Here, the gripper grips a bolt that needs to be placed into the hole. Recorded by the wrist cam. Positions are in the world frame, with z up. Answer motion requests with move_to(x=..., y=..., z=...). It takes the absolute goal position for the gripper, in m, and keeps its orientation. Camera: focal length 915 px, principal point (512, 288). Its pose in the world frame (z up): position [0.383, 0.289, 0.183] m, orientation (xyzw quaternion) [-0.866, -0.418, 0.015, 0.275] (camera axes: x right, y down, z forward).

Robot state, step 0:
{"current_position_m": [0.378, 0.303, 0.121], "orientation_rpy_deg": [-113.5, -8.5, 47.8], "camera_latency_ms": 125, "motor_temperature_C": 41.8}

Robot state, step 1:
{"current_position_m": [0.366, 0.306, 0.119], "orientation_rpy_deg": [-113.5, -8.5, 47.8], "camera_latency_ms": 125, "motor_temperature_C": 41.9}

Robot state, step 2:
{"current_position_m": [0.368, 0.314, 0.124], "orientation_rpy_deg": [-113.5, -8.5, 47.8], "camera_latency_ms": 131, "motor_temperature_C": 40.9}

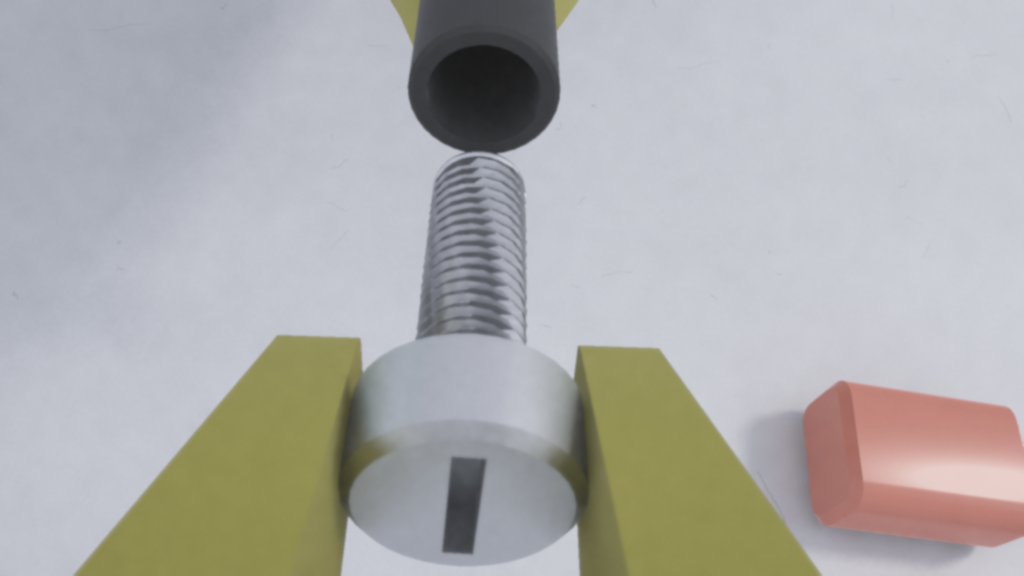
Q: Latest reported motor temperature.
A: 40.9 C

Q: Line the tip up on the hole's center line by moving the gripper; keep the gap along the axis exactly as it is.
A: move_to(x=0.366, y=0.315, z=0.132)

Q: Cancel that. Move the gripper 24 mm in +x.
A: move_to(x=0.392, y=0.314, z=0.124)

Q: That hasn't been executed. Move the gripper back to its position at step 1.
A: move_to(x=0.366, y=0.306, z=0.119)
